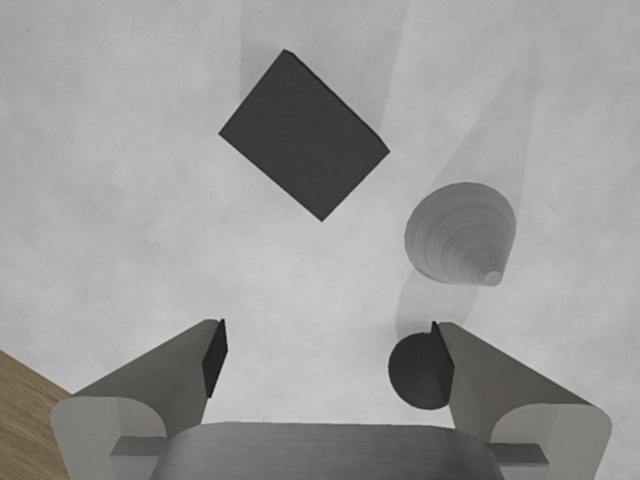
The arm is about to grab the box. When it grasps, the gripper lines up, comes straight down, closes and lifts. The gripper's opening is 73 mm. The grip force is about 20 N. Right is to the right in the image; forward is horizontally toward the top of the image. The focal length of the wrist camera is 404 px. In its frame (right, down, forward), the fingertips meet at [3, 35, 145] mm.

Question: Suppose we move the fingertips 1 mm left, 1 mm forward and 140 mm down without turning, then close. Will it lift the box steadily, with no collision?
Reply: No.

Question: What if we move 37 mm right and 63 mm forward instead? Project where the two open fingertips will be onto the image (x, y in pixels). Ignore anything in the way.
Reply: [330, 160] and [578, 161]

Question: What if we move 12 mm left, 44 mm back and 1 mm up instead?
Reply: [207, 427] and [388, 430]

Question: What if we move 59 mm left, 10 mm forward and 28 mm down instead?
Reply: [99, 271] and [273, 273]

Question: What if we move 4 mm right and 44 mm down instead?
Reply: [257, 276] and [416, 277]

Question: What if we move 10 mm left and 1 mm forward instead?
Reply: [200, 332] and [402, 334]

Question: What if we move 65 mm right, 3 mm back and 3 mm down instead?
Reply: [405, 340] and [606, 342]

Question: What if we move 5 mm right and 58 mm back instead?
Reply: [251, 448] and [426, 452]
